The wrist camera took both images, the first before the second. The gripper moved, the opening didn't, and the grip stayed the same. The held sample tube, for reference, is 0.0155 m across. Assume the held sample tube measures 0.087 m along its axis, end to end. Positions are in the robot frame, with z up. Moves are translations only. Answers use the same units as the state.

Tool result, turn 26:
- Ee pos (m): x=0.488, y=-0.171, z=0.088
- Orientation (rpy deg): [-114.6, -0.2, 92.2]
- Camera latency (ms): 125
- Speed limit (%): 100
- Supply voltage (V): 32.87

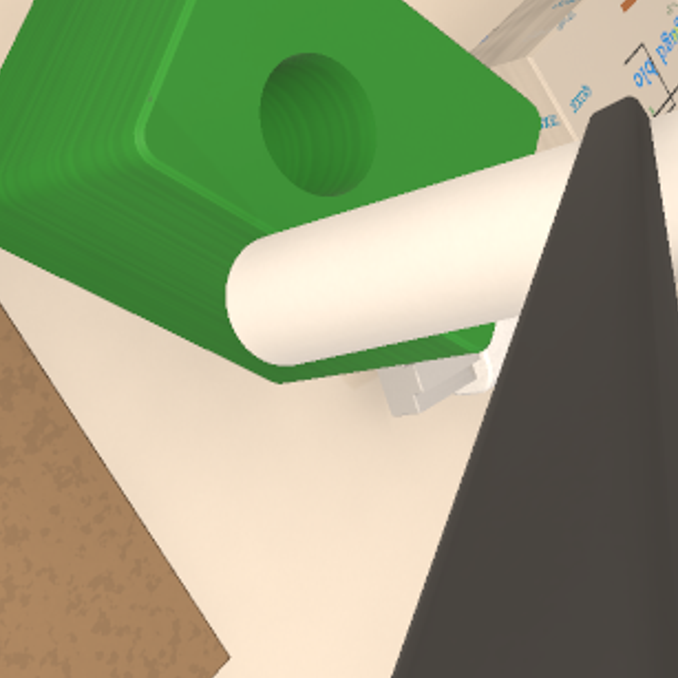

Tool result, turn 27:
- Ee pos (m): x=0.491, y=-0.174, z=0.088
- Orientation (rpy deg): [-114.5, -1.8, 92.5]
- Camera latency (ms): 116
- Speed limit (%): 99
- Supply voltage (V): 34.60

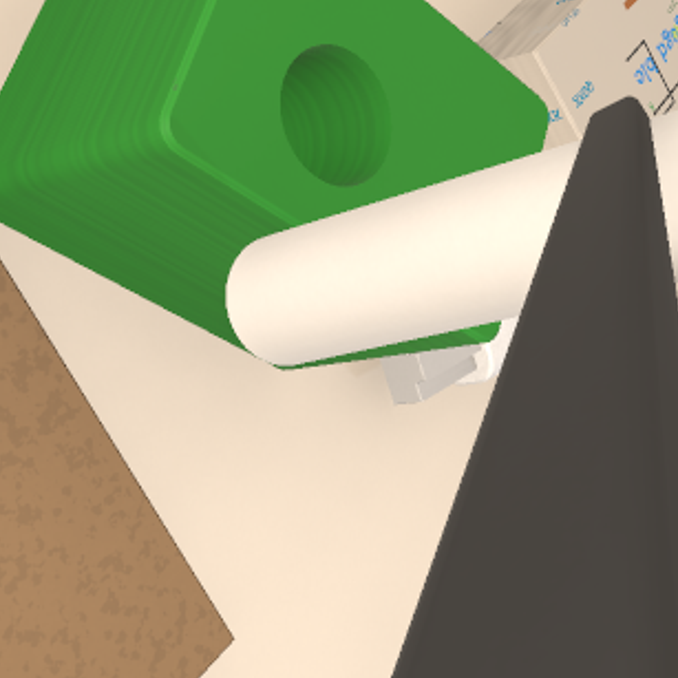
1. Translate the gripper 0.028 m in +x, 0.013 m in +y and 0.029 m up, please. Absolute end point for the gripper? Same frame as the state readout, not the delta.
x=0.519, y=-0.161, z=0.117

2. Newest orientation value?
[-114.5, -1.8, 92.5]

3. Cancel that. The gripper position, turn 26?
x=0.488, y=-0.171, z=0.088
